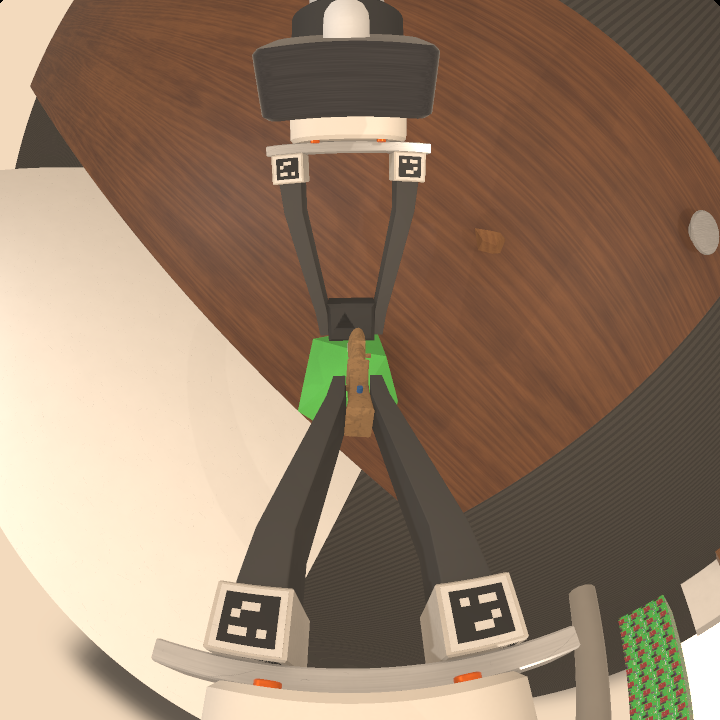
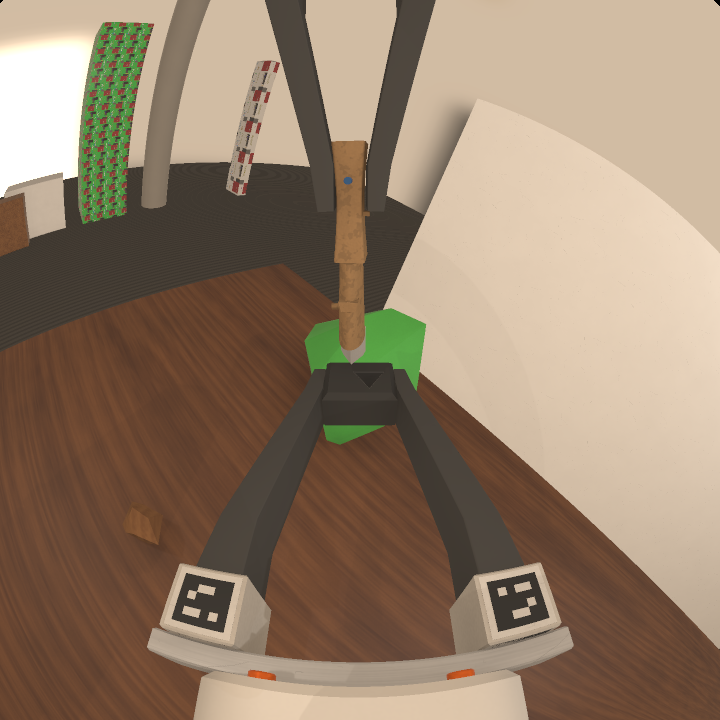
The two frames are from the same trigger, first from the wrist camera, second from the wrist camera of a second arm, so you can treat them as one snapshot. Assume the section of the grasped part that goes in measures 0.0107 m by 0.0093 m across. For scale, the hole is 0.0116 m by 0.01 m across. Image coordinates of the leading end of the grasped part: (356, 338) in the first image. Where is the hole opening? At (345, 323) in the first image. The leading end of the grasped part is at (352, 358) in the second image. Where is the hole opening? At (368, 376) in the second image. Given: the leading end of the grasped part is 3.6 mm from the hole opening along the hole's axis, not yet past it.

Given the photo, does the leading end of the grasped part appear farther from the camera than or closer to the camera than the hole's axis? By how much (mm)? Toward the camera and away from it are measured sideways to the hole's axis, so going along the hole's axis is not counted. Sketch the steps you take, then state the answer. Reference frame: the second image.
The second image: tip at (352, 358), hole at (368, 376)
The first image: tip at (356, 338), hole at (345, 323)
Let g be the gap along the axis, d the offset away from the second image's camera, and s the offset to the right in the second image
s ≈ -7.1 mm
In the second image it looks 8.0 mm out along the axis: 0.8 g + 0.6 d + 0.02 s = 8.0
In the first image it looks 8.9 mm out along the axis: 0.34 g + 0.94 d + 0.07 s = 8.9
Solving: g = 3.7 mm, d = 8.7 mm
Final answer: farther, 8.7 mm
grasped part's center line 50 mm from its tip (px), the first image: (357, 377)
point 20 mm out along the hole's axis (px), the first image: (344, 335)
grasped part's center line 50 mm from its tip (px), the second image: (351, 243)
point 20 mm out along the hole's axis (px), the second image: (369, 335)
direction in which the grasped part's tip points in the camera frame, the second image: [0.00, 0.81, 0.58]
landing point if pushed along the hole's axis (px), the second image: (352, 364)
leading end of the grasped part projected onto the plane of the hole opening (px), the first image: (356, 336)

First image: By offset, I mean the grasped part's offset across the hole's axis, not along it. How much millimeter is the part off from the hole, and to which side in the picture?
7.3 mm to the right
